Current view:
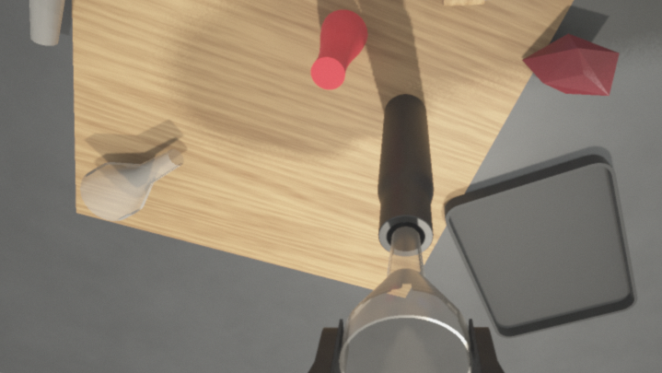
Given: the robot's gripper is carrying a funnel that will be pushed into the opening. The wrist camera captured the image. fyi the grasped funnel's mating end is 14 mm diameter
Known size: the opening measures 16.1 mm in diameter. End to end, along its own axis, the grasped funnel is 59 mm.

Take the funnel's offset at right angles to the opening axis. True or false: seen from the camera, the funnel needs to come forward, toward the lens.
False

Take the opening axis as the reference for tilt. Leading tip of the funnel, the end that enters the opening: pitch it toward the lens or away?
Toward the lens

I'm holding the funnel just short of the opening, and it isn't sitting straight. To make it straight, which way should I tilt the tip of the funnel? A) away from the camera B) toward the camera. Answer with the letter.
B
